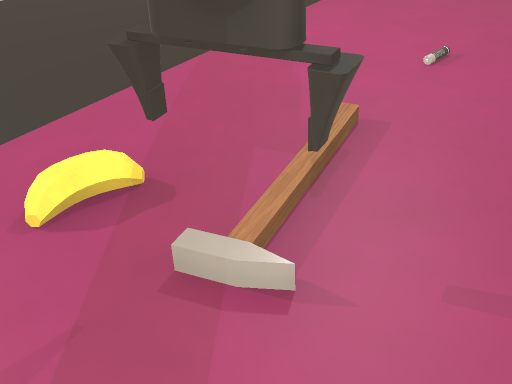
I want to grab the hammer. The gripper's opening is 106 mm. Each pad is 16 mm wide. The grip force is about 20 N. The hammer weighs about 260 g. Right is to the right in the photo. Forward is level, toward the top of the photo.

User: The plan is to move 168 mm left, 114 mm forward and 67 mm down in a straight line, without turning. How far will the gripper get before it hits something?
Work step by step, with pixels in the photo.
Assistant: Path of the gripper's tip: (232, 130) to (38, 153)
Height above the table: 91 mm to 24 mm
After 202 mm, a finger hits the banana at (104, 159).
Answer: About 202 mm
